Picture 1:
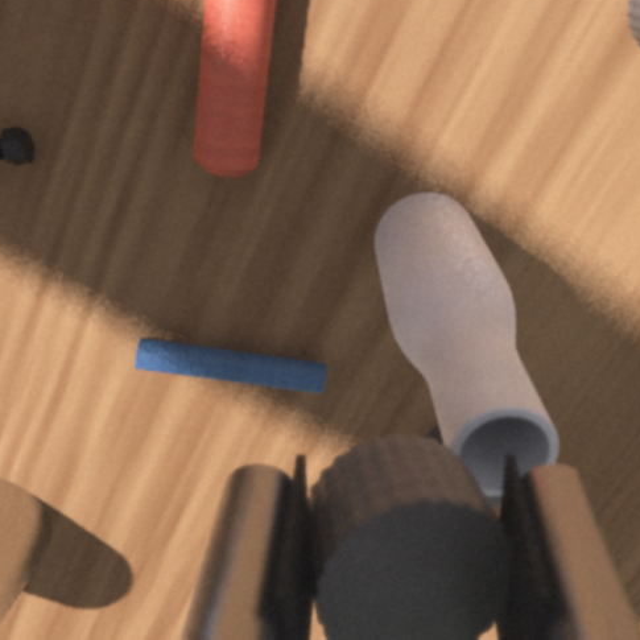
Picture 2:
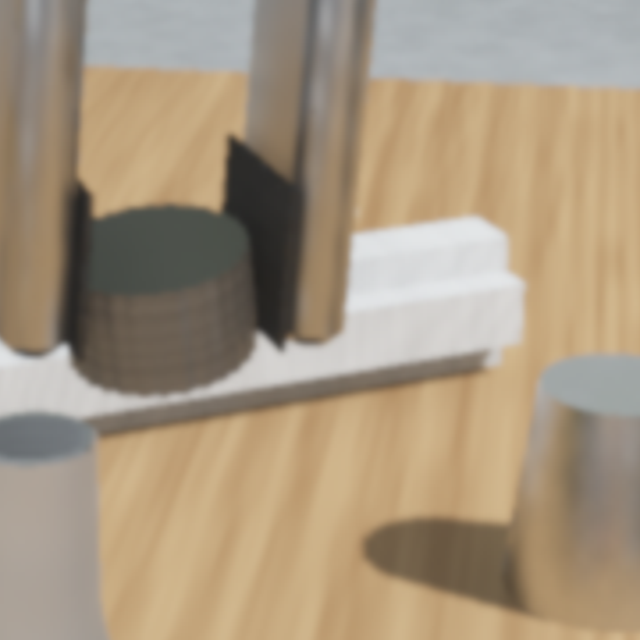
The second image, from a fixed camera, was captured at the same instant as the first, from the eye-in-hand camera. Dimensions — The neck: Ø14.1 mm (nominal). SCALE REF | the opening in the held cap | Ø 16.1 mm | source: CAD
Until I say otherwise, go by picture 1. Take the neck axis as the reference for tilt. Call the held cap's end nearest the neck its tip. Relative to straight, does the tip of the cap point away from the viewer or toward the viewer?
away
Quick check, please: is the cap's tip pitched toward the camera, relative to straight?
No
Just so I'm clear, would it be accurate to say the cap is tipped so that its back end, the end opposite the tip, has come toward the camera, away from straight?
Yes
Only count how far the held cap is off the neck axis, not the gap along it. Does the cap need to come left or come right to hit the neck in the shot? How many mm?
Right, 15 mm
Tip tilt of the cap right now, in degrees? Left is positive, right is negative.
+8°
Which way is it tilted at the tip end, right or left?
left
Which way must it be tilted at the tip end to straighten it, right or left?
right
